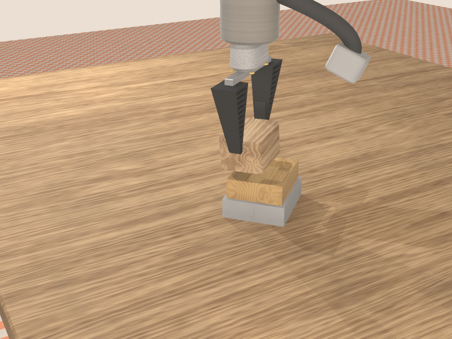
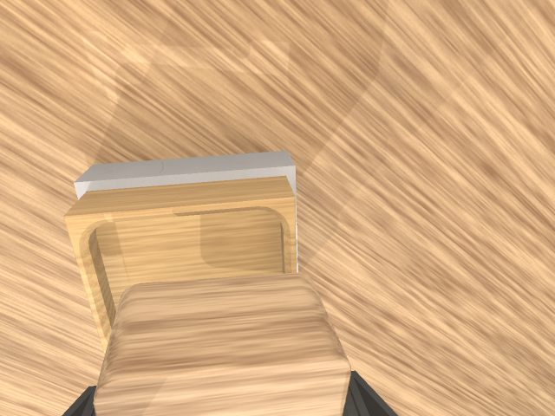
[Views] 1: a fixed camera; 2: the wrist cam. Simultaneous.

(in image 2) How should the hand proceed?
Tilt the held component's rear end 4.5 degrees to the left and 2.0 degrees nearer to the camera, pivoting on its leading end. Roll it 5.3 degrees anticlockwise, as seen from its rear end. Move the held component 10 mm to the left and 9 mm nearer to the camera. Then push it straight in.
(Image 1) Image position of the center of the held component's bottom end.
(251, 159)
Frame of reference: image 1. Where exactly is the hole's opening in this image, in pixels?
(263, 169)
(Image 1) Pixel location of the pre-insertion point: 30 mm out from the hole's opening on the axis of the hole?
(264, 140)
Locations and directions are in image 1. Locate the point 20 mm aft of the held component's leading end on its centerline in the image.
(250, 141)
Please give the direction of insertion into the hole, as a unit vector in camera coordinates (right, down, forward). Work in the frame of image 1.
[0.01, 0.91, 0.41]
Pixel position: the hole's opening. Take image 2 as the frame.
(194, 285)
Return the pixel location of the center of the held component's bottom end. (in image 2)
(222, 334)
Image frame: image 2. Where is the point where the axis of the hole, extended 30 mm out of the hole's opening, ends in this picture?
(184, 355)
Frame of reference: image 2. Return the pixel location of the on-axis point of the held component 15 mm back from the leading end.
(225, 375)
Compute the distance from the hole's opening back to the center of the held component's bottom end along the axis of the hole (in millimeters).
12
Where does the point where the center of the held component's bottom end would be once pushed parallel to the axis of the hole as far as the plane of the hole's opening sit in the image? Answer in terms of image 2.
(222, 309)
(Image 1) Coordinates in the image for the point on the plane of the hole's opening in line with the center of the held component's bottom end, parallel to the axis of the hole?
(251, 170)
